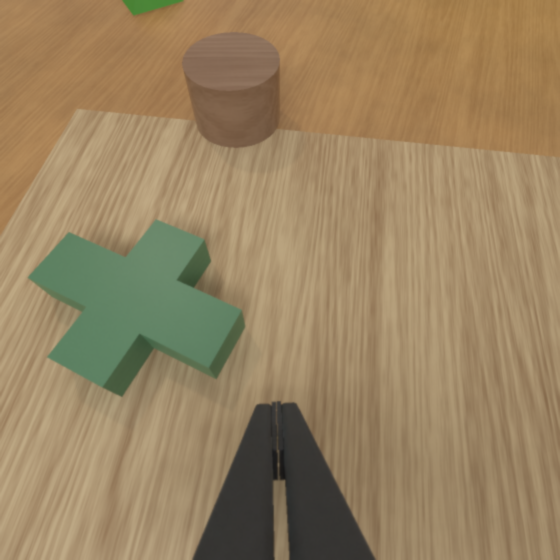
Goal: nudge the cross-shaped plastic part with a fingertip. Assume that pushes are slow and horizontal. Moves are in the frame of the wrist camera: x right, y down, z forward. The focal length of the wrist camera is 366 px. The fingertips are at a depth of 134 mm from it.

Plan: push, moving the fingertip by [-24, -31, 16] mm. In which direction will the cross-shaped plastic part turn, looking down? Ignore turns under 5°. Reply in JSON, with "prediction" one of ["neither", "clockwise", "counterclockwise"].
{"prediction": "counterclockwise"}
